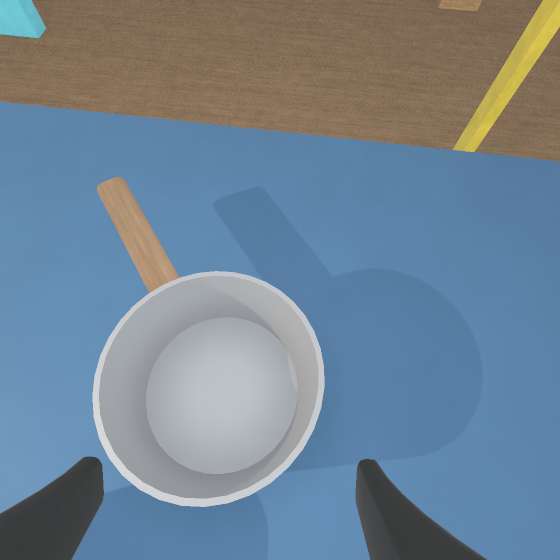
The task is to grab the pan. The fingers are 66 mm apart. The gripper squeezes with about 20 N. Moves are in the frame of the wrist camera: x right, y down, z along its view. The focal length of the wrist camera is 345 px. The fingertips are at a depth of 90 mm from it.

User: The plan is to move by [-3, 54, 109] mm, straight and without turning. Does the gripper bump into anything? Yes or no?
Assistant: Yes
